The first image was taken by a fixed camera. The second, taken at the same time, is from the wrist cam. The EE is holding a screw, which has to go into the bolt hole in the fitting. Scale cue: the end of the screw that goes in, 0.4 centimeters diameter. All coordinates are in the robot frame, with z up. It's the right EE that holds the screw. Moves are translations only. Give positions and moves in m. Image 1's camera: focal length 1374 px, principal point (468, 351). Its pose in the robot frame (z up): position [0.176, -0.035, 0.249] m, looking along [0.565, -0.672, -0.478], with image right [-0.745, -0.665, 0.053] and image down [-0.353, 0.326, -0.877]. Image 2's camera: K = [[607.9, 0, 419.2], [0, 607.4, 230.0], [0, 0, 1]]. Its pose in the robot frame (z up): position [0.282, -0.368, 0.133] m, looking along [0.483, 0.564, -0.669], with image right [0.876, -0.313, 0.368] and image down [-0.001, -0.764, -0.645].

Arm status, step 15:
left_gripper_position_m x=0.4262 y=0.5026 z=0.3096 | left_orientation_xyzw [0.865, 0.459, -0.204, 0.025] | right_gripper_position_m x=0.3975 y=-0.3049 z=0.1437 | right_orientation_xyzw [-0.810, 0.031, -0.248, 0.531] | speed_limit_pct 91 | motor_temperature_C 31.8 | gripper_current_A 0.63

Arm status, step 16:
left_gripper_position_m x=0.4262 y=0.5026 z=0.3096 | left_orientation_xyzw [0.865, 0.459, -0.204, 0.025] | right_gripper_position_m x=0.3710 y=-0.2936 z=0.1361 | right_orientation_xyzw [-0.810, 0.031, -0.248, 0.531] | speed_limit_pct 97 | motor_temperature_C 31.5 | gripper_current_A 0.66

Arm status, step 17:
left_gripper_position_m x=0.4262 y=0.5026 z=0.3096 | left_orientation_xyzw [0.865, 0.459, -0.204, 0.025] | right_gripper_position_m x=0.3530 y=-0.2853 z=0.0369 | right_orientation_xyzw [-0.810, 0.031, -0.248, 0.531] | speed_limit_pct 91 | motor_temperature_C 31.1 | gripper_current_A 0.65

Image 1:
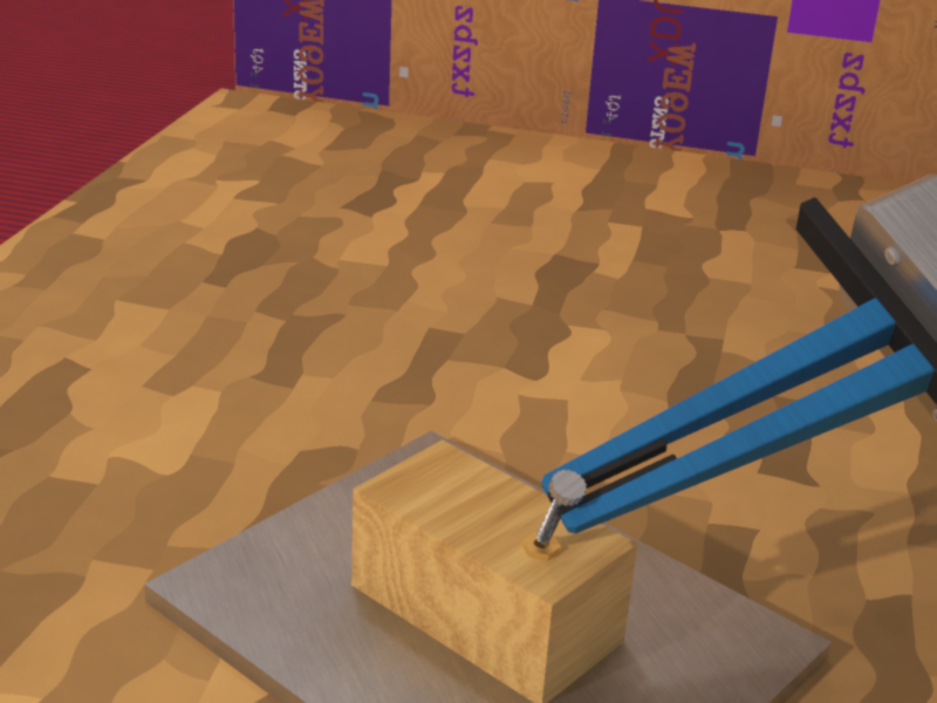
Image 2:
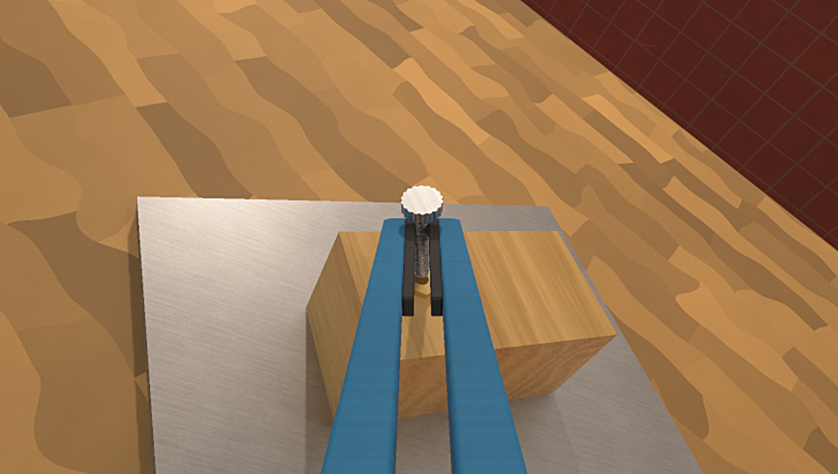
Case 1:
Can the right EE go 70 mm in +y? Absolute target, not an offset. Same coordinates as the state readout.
x=0.3530 y=-0.2153 z=0.0369
